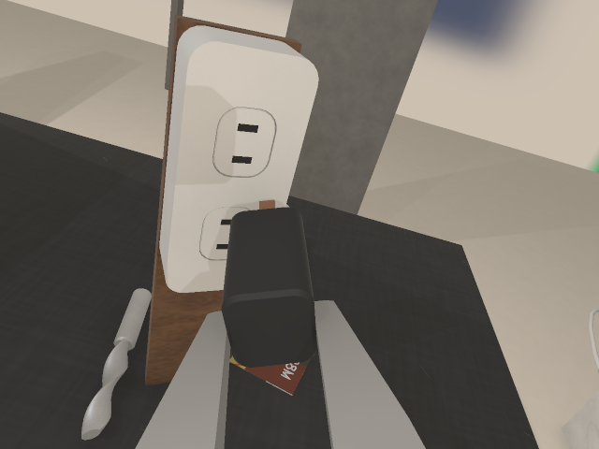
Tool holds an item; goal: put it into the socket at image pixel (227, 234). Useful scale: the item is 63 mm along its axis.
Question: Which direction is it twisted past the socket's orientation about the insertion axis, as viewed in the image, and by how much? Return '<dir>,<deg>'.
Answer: counterclockwise,18

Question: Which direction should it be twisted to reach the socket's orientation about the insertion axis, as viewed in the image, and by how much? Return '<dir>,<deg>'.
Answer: clockwise,18

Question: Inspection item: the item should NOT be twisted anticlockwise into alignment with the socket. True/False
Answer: True

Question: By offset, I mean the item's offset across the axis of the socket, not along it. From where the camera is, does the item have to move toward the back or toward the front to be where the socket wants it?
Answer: back

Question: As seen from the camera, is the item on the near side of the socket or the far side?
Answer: near

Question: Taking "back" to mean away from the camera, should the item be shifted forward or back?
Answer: back

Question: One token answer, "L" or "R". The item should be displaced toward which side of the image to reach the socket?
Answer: L

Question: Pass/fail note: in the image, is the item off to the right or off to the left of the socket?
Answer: Off to the right

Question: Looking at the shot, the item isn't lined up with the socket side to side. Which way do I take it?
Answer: Left

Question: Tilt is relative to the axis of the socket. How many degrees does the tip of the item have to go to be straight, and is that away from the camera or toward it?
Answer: 8°, toward the camera

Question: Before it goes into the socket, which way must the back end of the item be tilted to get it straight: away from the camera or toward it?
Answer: The back end must be tilted 8° away from the camera.

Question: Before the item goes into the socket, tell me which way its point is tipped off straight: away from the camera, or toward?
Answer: Away

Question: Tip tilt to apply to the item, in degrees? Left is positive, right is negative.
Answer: +15°
